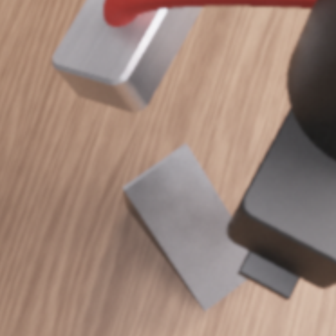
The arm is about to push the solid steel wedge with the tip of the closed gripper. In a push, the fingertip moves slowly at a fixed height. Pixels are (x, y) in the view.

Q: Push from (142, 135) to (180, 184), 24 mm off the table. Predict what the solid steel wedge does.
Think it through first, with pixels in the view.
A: In the view, it goes mostly down.
The center of mass is at (182, 216).
The push's line passes right of the center of mass.
Pushing down, right of the center of mass, turns it clockwise.
Answer: It slides, and turns clockwise by about 10° (seen from above).
